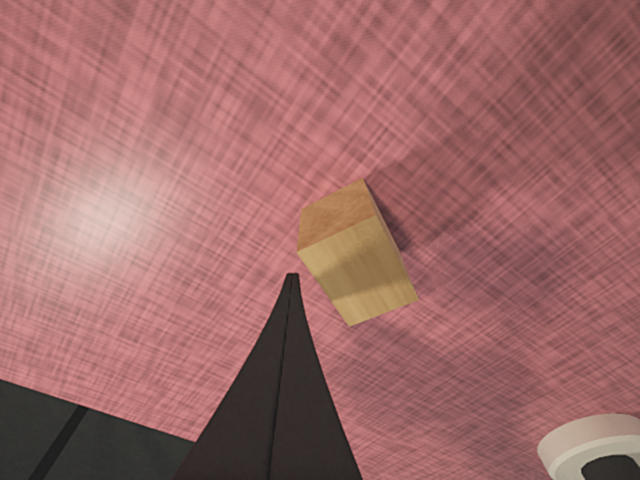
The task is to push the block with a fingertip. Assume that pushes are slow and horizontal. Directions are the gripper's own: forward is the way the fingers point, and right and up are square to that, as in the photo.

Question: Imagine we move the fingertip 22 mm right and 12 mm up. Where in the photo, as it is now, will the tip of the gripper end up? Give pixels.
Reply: (338, 259)

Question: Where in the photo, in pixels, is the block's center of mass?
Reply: (356, 251)

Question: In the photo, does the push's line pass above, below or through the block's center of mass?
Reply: Through it

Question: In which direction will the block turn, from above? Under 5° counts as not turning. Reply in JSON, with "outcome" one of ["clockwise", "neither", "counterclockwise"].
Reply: {"outcome": "neither"}

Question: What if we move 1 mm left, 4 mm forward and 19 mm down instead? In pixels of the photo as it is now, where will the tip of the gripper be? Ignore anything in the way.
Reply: (291, 299)

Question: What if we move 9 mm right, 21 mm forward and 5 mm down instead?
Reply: (311, 261)

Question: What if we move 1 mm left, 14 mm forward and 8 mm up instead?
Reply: (293, 248)

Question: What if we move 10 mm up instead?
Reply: (292, 260)
